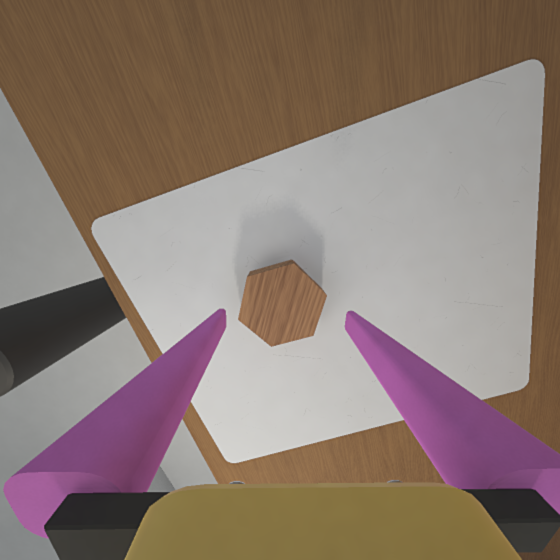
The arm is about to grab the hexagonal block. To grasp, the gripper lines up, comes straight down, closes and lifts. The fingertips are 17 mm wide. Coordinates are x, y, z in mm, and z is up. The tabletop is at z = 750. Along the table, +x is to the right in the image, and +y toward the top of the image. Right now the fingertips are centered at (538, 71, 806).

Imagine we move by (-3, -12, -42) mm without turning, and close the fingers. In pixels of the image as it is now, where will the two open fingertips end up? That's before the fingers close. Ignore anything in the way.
(234, 308) and (327, 310)

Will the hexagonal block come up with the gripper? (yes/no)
yes
